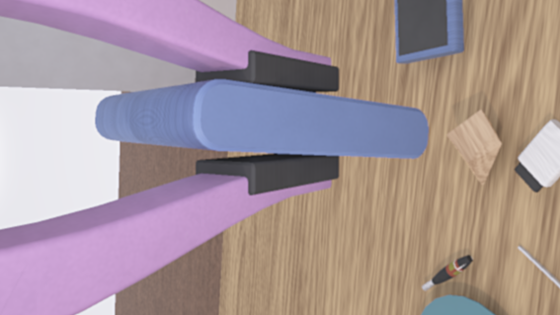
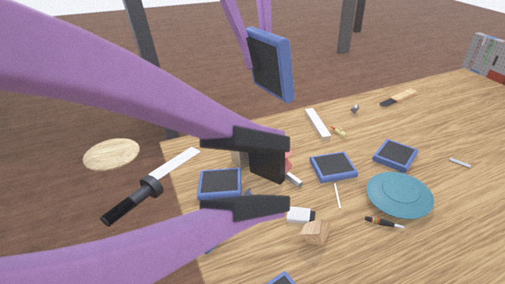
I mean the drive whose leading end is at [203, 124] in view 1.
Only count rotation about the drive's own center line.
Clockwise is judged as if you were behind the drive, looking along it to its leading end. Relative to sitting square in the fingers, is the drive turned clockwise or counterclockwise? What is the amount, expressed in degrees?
clockwise, 4 degrees

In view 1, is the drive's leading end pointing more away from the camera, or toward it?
away

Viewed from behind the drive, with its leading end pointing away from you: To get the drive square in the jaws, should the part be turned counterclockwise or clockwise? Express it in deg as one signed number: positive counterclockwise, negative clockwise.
4

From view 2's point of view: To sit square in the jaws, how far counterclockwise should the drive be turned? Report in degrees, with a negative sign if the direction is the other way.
-4

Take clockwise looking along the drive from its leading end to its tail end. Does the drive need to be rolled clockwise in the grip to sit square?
yes
